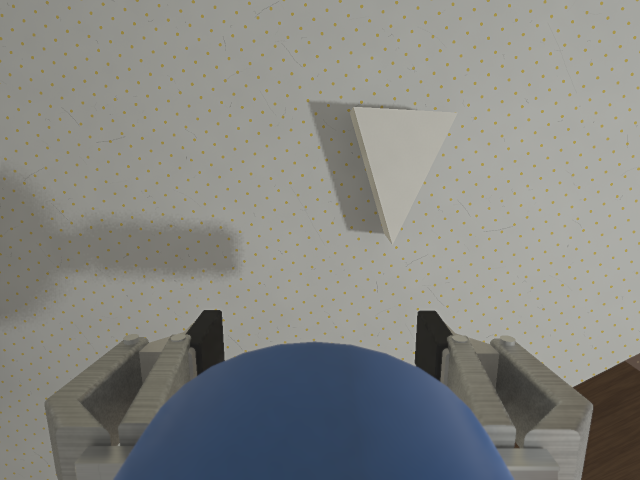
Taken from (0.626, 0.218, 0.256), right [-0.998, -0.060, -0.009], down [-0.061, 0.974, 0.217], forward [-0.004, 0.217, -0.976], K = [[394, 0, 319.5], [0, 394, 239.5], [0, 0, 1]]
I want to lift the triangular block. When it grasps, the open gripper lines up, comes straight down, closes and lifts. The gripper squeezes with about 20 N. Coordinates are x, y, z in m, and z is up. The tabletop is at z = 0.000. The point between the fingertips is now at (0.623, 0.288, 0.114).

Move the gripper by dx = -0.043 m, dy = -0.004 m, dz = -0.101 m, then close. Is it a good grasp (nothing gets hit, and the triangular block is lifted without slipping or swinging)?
No.

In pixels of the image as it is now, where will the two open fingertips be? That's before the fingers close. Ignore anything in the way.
(330, 263) and (447, 263)

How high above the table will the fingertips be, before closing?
0.013 m

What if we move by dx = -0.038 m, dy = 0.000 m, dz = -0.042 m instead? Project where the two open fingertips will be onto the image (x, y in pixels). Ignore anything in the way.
(322, 302) and (473, 303)

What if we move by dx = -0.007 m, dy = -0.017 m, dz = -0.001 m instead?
(244, 295) and (439, 296)
